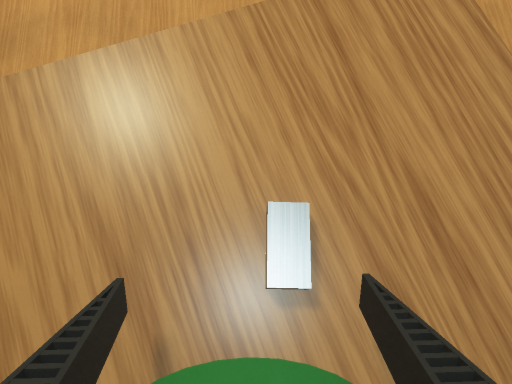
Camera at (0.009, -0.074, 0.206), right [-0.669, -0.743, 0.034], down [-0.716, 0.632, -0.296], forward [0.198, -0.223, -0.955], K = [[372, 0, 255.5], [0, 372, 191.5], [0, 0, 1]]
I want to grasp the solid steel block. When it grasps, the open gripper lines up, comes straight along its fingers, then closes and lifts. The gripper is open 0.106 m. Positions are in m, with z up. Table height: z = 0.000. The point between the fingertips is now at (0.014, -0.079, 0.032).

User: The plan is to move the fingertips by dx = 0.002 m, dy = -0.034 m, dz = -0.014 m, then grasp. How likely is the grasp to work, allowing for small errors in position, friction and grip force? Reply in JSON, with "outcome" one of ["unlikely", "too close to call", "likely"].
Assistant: {"outcome": "too close to call"}
